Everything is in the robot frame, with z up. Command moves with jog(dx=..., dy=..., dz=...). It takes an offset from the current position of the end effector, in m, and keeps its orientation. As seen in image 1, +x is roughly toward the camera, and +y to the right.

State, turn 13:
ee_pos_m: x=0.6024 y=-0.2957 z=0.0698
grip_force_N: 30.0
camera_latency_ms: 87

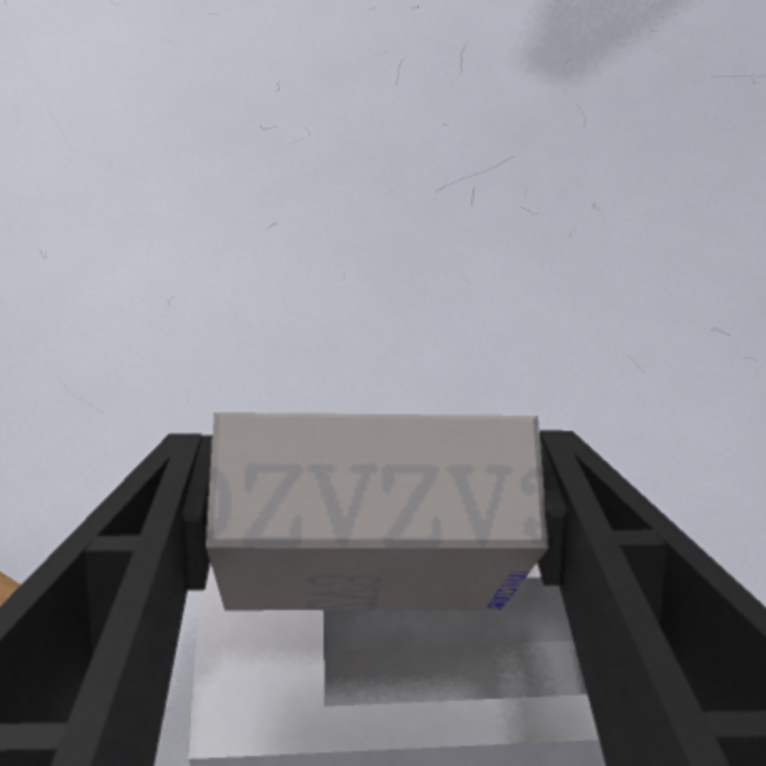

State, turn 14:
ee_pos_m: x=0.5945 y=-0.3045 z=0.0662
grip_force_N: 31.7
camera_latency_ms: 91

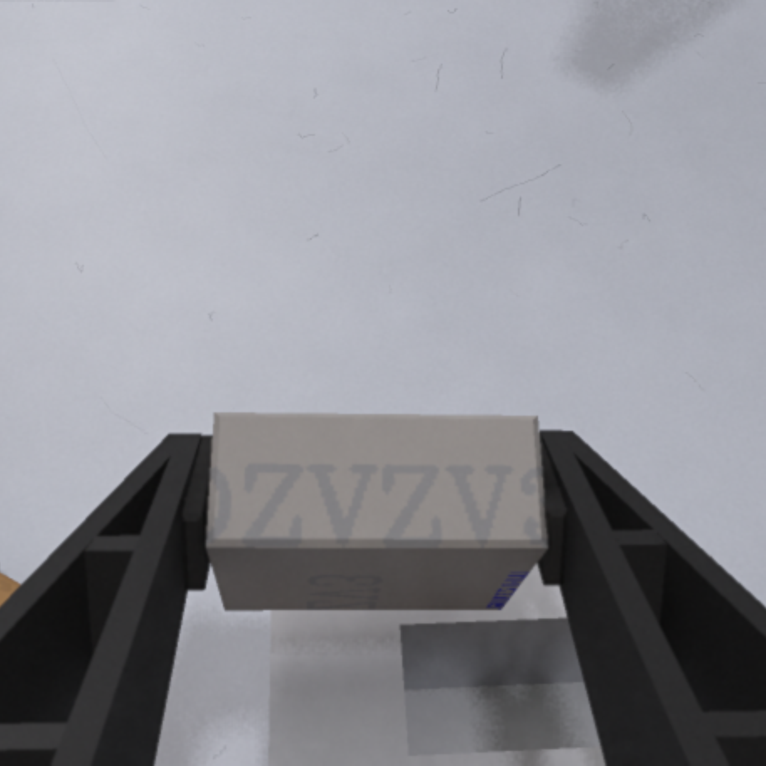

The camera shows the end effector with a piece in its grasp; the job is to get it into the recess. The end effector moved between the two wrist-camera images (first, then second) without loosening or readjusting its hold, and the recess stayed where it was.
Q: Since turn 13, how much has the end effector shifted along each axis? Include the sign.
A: x=-0.0079 y=-0.0088 z=-0.0036

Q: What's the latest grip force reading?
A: 31.7 N

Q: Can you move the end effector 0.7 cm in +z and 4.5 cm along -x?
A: jog(dx=-0.0450, dy=0.0000, dz=0.0070)
